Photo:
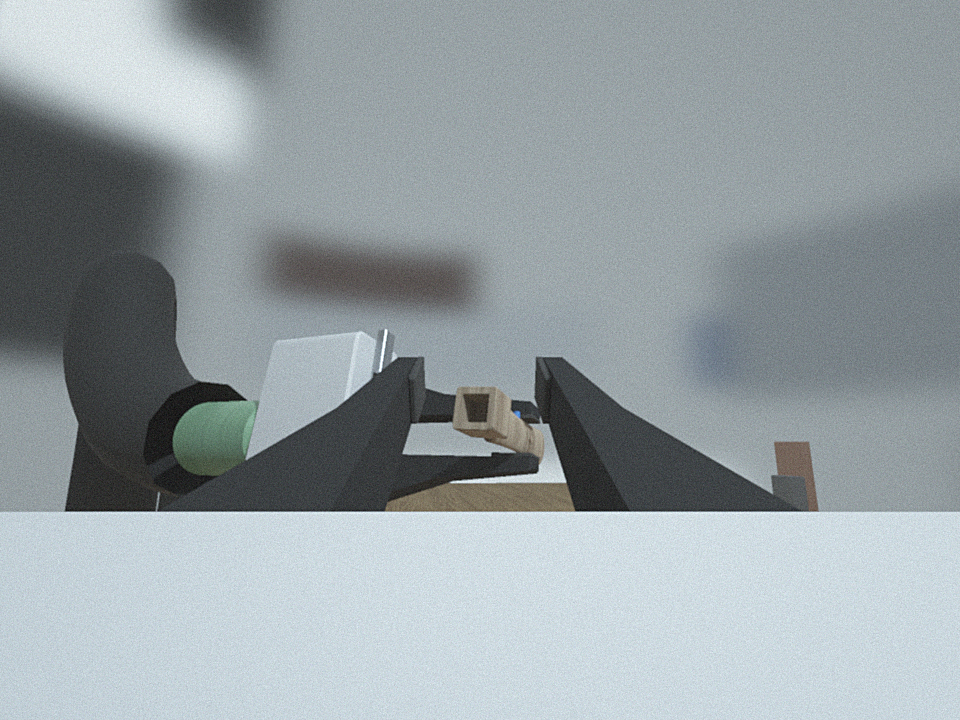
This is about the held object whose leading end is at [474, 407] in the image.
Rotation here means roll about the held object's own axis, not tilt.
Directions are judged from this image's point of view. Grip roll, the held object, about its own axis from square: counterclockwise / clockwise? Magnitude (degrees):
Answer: 2° clockwise
